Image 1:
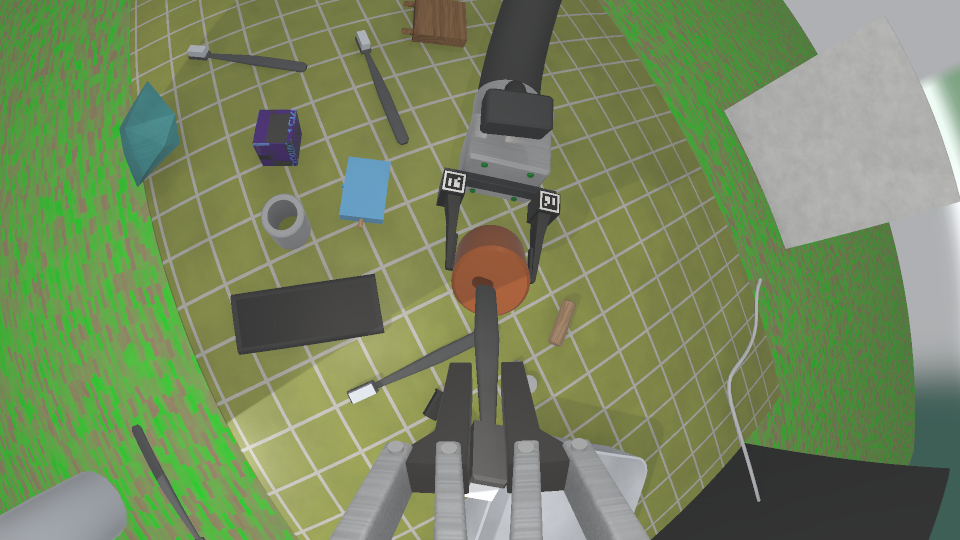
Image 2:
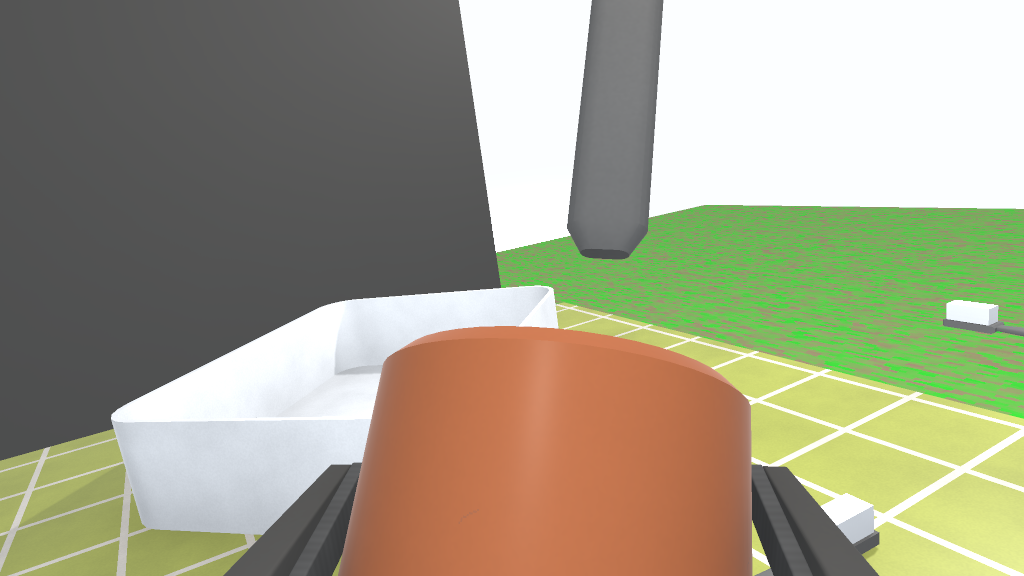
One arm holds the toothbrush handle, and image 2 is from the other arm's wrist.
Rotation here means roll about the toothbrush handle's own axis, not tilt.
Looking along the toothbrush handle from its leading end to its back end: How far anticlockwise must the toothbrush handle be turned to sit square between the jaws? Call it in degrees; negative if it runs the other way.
-18
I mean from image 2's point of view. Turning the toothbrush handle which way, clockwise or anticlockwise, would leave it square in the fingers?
Clockwise
